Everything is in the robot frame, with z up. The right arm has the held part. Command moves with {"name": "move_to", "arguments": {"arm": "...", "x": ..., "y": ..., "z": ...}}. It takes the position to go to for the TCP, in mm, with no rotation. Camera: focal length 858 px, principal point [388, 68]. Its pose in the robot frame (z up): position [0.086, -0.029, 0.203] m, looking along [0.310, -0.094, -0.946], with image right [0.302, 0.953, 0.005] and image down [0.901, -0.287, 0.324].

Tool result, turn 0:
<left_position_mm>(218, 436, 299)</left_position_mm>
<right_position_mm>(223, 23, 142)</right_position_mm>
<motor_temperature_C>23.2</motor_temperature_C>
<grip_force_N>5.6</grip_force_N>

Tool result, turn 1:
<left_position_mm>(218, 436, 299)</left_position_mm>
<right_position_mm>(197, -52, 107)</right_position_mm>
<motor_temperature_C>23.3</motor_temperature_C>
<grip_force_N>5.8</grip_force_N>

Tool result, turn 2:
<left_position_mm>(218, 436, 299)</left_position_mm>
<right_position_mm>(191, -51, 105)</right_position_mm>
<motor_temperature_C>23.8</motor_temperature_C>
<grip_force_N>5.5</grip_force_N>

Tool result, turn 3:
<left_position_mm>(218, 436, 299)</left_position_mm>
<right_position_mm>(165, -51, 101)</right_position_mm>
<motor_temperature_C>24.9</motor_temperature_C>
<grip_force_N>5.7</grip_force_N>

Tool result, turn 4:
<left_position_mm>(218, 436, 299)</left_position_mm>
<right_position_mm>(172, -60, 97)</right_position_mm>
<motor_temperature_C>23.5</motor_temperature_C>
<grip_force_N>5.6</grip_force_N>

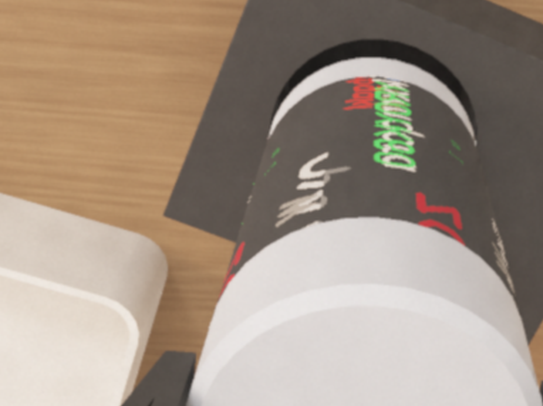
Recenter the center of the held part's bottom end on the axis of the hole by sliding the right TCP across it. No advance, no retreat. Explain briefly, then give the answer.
Now at (172, -60, 97)
Move by (-1, 1, 0)
x: 172 - 1 = 171
y: -60 + 1 = -59
z: 97 + 0 = 97
Answer: {"name": "move_to", "arguments": {"arm": "right", "x": 171, "y": -59, "z": 97}}
